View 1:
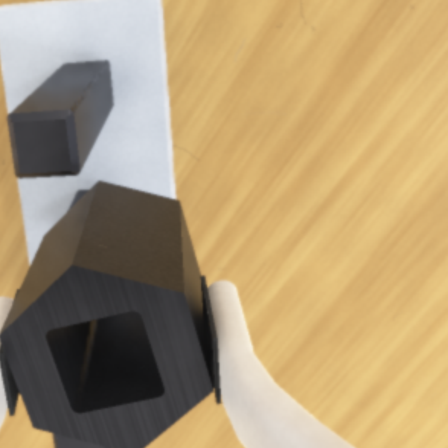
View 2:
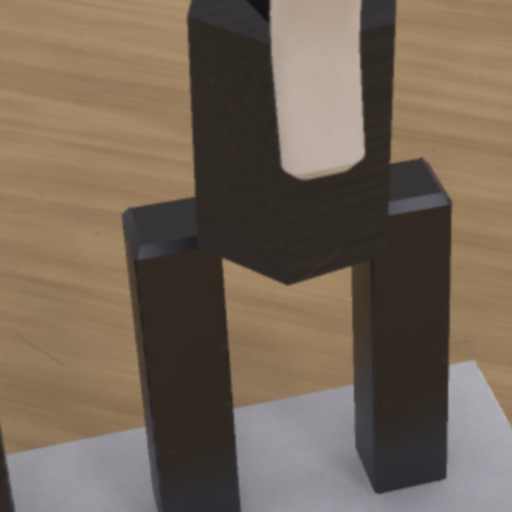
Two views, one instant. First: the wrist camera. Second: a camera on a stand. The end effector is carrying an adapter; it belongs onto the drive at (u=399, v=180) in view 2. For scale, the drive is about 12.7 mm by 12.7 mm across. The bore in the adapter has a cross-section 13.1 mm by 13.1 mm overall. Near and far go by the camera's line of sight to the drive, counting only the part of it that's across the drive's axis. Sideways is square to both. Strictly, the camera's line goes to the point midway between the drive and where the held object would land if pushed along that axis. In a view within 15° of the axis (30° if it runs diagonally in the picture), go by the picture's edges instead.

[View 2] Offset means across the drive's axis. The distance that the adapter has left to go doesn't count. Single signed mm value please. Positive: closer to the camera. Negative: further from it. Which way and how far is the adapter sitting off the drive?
18.4
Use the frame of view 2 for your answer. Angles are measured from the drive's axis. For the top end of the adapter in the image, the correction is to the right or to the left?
left
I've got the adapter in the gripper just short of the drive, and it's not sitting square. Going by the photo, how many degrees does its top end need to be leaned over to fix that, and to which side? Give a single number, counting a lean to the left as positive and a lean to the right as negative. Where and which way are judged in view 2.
2°
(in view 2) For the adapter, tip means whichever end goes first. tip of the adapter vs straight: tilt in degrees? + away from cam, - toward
+2°
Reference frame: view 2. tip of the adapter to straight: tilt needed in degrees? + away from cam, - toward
-2°
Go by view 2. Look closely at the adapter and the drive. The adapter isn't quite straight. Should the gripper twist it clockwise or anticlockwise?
clockwise
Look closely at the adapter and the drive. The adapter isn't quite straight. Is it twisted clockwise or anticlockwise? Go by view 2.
anticlockwise
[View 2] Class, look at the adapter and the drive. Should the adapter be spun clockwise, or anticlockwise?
clockwise
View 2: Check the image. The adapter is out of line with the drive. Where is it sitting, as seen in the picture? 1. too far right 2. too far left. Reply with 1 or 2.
2
